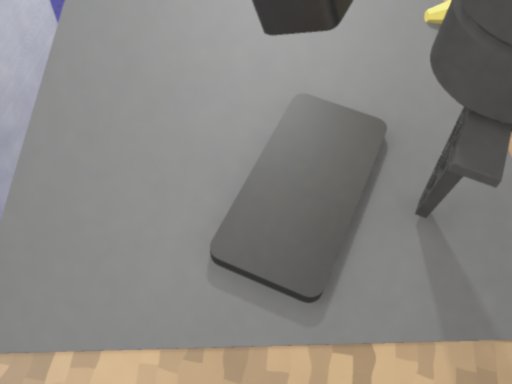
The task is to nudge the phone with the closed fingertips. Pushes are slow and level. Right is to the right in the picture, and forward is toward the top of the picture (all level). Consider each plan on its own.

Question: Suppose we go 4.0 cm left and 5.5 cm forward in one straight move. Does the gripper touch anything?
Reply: Yes

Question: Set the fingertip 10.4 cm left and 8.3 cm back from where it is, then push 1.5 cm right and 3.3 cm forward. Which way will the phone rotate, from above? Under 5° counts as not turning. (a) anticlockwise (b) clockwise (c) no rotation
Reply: c

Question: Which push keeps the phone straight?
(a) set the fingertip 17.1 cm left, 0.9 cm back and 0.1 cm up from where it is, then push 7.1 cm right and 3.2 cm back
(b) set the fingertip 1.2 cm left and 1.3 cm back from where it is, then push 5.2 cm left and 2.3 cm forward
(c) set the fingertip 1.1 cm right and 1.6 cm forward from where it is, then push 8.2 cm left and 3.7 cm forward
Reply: (b)

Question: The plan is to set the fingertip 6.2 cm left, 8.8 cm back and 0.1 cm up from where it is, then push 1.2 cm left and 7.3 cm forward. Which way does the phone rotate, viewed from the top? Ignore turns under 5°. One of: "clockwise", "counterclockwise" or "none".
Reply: clockwise

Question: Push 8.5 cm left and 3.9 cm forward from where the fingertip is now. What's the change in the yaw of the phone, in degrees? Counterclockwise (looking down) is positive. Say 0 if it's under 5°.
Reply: 23

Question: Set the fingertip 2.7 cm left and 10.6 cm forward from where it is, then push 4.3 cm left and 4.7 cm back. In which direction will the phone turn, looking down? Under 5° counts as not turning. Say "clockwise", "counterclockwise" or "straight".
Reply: counterclockwise

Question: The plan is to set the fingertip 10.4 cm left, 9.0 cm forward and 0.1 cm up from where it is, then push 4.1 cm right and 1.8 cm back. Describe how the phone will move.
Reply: It slides, and turns clockwise by about 15° (seen from above).

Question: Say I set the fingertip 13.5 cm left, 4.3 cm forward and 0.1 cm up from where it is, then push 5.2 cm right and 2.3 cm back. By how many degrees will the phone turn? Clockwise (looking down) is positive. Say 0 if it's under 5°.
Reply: 0

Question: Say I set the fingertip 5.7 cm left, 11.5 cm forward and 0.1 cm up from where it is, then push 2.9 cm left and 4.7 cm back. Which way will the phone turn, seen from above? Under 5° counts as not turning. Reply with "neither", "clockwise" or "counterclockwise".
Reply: counterclockwise

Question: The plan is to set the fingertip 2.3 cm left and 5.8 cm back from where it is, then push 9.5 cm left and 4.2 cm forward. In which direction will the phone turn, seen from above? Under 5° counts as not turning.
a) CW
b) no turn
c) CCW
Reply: a

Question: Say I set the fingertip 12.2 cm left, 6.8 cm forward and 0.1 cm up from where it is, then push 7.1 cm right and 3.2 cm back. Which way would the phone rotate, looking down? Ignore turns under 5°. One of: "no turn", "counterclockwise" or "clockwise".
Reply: clockwise

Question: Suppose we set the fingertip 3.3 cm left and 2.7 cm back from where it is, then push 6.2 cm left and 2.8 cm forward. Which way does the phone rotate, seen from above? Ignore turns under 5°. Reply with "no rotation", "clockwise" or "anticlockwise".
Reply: clockwise

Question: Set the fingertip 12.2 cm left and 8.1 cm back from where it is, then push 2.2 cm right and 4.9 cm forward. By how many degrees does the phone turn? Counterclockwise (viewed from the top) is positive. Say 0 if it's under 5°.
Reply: 0
